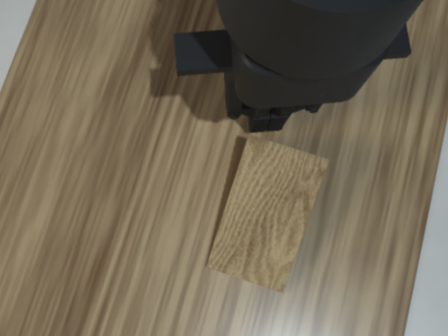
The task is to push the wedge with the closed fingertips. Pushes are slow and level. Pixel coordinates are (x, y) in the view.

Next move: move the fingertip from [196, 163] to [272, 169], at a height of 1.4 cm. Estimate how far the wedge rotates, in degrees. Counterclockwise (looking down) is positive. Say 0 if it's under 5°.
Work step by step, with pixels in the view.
In the view, it goes mostly right.
The center of mass is at [270, 198].
The push's line passes above the center of mass.
Pushing right, above the center of mass, turns it clockwise.
Answer: -32
